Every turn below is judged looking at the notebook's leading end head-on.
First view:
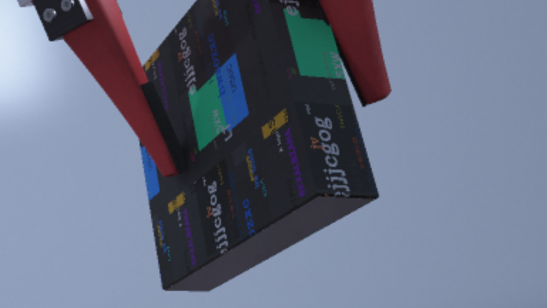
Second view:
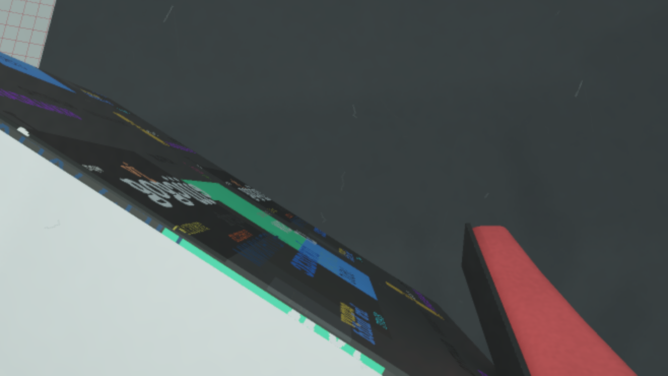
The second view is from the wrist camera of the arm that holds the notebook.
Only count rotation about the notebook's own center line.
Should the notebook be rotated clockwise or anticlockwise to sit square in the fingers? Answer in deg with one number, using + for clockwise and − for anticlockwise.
31
